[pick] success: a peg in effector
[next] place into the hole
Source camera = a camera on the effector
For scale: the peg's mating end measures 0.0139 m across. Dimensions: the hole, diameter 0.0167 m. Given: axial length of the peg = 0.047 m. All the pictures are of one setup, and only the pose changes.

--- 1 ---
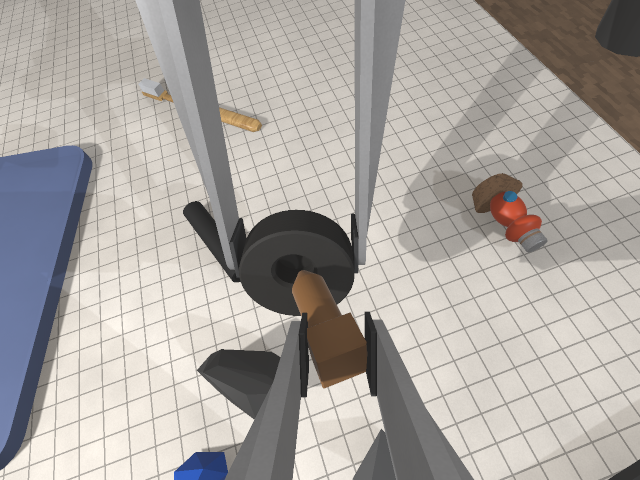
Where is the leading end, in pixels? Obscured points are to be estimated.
[302, 273]
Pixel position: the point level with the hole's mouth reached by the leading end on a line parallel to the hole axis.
[302, 272]
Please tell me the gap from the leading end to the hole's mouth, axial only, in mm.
0.8 mm

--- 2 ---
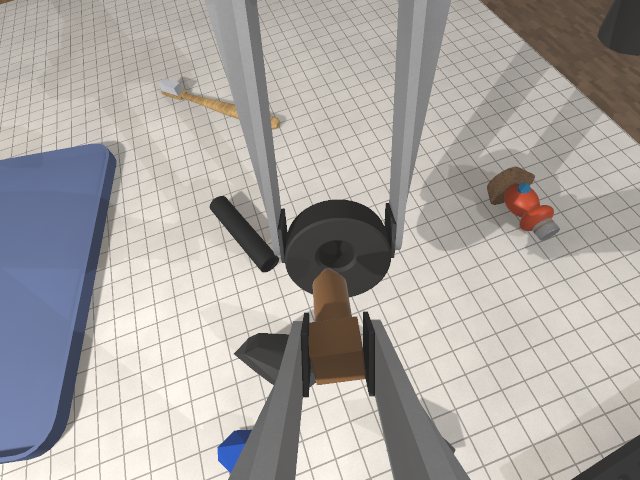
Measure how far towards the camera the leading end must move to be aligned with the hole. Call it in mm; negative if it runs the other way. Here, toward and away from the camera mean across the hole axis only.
-3.3
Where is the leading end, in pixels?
[327, 271]
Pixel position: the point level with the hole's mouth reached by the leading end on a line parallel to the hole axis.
[327, 251]
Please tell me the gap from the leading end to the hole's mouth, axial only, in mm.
13.0 mm
